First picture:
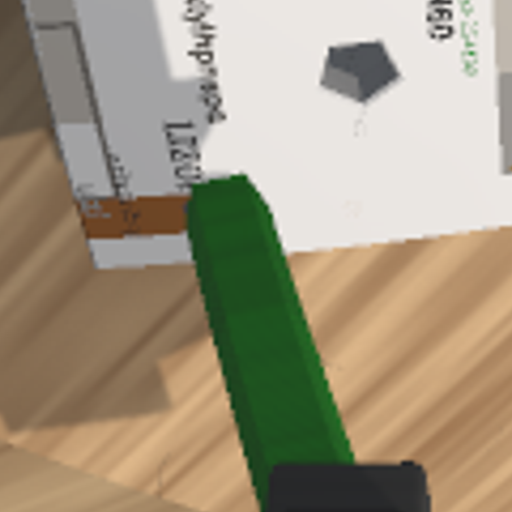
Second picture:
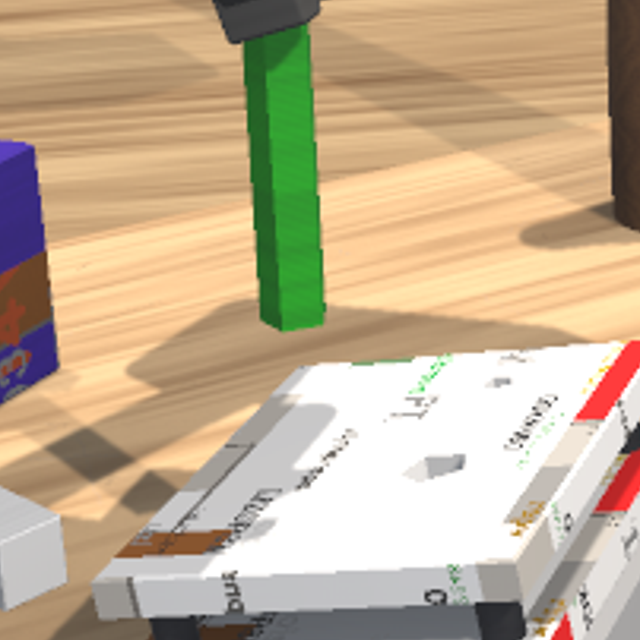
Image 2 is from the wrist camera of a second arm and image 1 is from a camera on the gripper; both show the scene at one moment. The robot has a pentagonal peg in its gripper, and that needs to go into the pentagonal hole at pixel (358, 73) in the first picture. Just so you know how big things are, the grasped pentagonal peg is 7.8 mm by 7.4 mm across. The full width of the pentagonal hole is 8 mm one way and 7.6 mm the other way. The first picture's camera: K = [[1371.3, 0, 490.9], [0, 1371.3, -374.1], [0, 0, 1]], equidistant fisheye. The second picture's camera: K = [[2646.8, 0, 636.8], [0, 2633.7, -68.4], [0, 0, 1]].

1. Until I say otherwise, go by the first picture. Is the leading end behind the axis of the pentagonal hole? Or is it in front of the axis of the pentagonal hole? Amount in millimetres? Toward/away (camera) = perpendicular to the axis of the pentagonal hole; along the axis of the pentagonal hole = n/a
In front, 0.1 mm
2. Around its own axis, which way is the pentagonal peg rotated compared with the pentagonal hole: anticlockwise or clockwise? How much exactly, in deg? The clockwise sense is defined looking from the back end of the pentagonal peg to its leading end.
Anticlockwise, 1°
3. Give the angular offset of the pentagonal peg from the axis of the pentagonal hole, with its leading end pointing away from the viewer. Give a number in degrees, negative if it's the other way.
1
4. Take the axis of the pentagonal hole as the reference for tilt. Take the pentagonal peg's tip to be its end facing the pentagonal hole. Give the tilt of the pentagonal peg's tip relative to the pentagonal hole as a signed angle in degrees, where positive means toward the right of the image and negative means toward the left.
-10°
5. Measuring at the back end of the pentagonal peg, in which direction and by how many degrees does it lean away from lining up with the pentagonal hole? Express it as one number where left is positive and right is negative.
-10°
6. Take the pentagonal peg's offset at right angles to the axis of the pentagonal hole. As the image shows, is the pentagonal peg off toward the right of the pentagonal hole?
No
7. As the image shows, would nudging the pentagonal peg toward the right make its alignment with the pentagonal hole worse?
No
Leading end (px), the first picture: (224, 205)
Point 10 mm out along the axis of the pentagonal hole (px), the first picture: (367, 136)
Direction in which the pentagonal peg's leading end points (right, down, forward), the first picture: [-0.33, -0.29, 0.90]
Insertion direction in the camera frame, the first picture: [-0.16, -0.32, 0.93]
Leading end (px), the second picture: (295, 318)
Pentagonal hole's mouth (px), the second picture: (433, 465)
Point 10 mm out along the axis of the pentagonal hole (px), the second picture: (415, 384)
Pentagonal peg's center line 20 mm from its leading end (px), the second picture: (285, 154)
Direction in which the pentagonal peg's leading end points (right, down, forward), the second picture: [0.02, 0.97, 0.25]
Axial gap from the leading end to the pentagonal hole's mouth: 18.7 mm
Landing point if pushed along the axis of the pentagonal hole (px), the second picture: (330, 468)
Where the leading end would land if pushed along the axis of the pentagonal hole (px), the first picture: (223, 79)
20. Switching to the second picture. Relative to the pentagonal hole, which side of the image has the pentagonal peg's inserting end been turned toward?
Left
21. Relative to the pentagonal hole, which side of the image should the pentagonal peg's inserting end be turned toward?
Right
